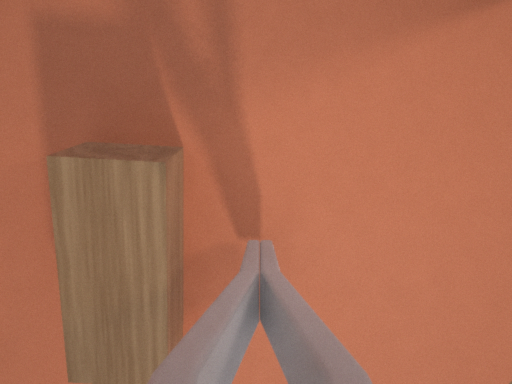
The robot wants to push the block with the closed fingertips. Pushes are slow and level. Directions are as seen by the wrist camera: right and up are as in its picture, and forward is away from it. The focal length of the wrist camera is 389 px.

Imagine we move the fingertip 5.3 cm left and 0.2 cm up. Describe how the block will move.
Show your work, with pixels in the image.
The push goes from [259, 264] to [124, 257].
In the image, it goes mostly left.
The center of mass is at [126, 262]. Projected to the push's height, it's at [130, 258].
The push's line passes through the center of mass.
Pushing left, through the center of mass, slides it with almost no turn.
Answer: It slides along with almost no turn.

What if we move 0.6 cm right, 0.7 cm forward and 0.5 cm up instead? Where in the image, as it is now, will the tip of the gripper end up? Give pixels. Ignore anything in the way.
[273, 247]
